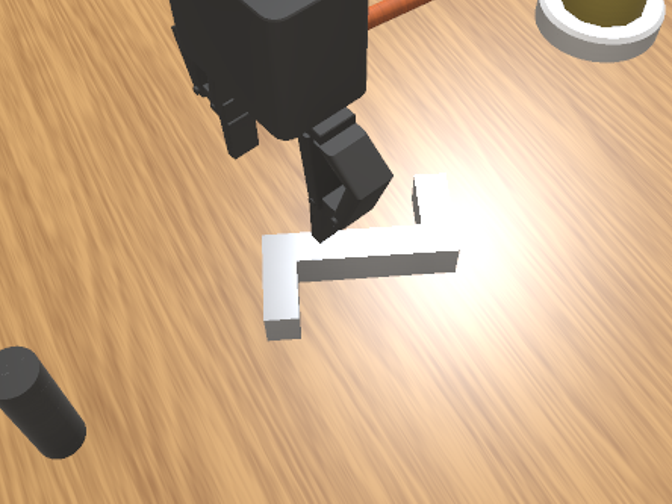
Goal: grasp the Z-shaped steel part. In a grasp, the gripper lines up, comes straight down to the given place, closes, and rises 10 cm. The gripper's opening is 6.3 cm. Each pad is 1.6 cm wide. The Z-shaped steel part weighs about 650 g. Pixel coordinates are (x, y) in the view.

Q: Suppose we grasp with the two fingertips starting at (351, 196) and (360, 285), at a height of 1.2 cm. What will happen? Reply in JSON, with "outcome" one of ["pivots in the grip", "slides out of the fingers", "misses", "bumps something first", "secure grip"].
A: {"outcome": "secure grip"}
